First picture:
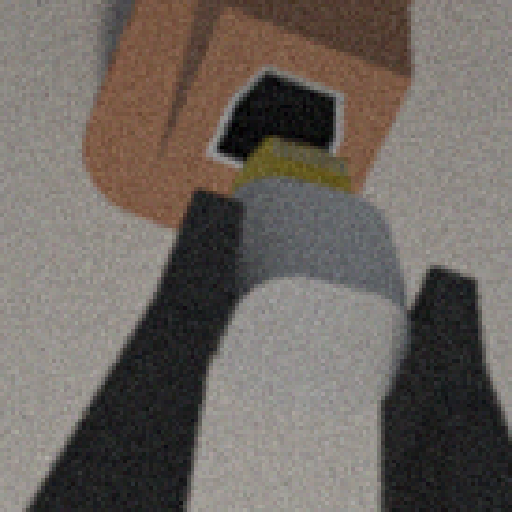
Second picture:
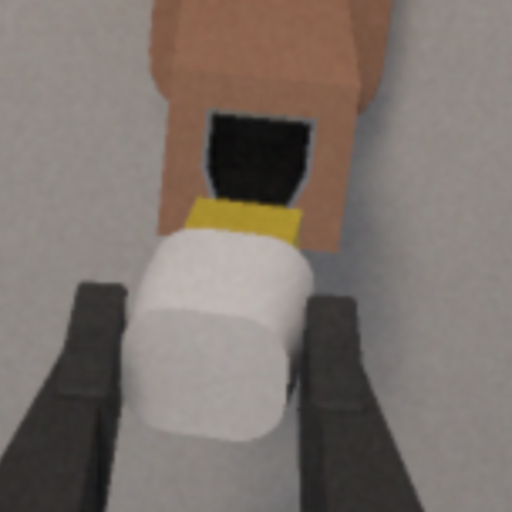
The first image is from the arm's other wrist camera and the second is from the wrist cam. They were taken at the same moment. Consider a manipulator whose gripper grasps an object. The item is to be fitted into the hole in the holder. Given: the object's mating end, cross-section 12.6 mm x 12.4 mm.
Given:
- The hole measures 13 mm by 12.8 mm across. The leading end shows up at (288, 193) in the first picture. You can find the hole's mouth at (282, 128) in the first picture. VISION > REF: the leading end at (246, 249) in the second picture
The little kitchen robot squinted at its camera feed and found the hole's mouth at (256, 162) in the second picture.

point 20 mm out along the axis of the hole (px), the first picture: (273, 208)
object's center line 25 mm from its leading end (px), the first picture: (311, 328)
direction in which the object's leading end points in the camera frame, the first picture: [-0.14, -0.40, 0.91]
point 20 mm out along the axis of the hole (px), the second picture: (255, 233)
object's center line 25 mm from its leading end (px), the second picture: (209, 358)
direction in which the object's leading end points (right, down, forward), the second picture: [0.14, -0.33, 0.93]
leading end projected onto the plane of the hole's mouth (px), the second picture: (248, 177)
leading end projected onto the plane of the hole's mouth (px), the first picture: (295, 114)

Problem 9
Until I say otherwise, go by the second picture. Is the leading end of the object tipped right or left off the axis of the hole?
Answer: right

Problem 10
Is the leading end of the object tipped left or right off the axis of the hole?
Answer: right

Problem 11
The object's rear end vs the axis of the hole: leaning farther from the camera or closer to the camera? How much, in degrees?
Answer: closer, 0.7 degrees

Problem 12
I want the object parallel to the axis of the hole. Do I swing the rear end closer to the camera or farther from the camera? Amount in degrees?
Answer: farther, 0.7 degrees

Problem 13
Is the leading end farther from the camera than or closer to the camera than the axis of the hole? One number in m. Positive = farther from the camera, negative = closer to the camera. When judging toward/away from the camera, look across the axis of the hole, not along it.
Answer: 0.0022

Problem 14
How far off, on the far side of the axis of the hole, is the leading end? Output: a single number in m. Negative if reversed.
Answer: 0.0022

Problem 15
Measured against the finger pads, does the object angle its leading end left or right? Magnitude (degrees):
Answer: right, 8.5 degrees
